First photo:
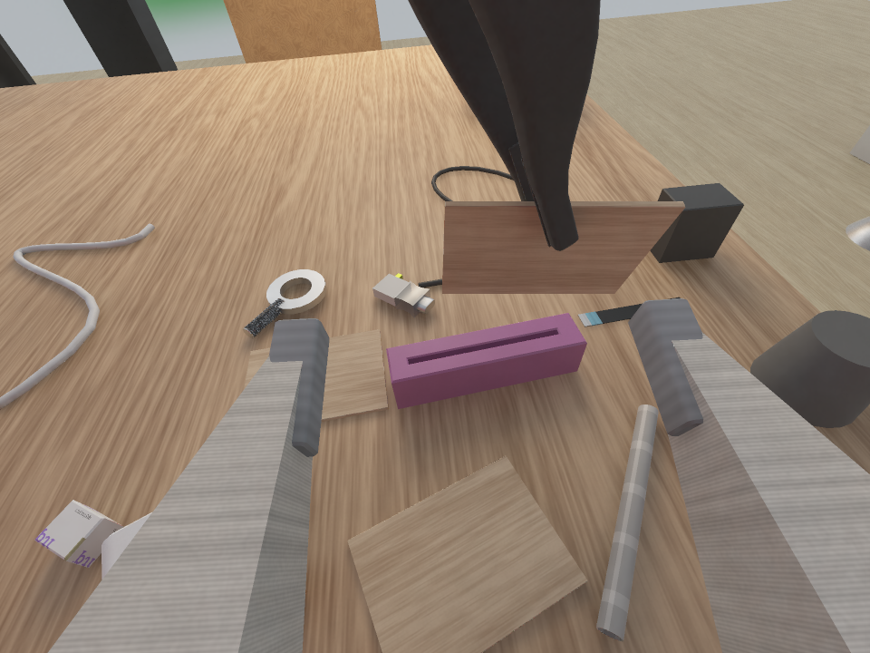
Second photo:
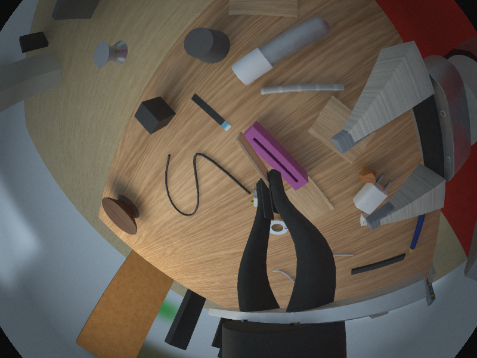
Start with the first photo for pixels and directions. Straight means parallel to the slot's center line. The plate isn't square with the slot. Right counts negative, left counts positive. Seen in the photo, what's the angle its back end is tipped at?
-6°

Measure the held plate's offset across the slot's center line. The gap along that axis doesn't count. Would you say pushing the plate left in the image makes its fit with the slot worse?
No

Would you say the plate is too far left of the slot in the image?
No

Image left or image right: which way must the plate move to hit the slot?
Image left

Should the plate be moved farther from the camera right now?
No

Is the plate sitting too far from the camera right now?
Yes

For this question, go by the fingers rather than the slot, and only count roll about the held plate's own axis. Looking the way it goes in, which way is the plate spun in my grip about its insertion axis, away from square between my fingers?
Clockwise

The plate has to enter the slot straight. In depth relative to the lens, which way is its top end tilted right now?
Toward the lens

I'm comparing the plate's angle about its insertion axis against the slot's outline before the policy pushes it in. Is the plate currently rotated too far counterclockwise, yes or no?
No.

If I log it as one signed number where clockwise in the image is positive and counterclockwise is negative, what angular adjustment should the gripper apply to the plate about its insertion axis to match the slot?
-12°

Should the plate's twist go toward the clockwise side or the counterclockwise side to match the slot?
counterclockwise
